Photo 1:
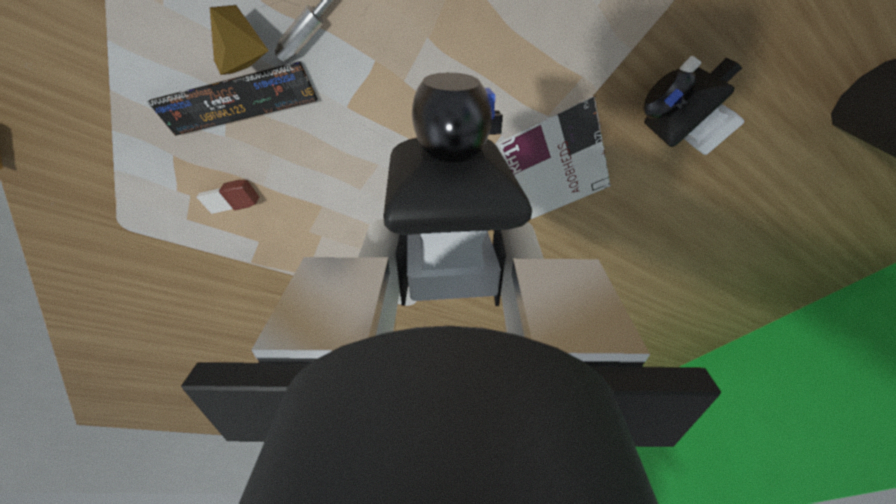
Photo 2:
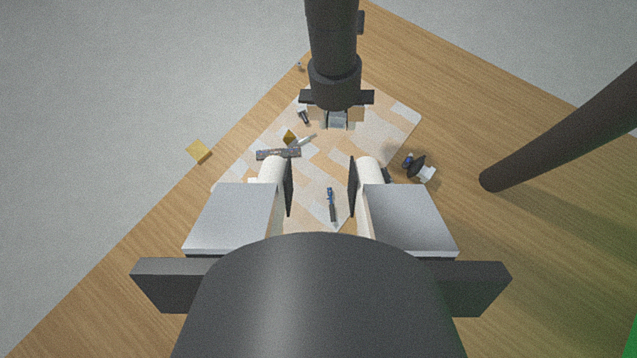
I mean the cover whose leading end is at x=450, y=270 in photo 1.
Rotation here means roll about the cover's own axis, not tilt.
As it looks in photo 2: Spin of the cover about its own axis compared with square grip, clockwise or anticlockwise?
Clockwise
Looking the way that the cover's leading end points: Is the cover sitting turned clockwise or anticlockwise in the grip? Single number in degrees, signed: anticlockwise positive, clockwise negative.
+6
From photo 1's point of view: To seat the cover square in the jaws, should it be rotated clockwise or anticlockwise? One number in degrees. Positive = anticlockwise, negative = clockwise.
-6
